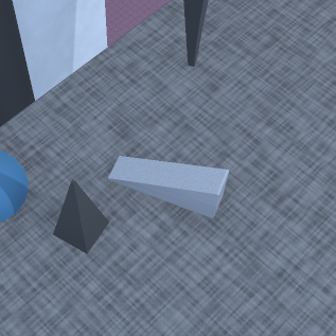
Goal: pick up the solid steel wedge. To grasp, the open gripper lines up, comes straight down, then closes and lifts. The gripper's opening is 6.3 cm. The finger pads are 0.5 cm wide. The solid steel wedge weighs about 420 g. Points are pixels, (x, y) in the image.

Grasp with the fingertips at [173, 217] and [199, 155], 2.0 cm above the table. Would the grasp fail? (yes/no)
no
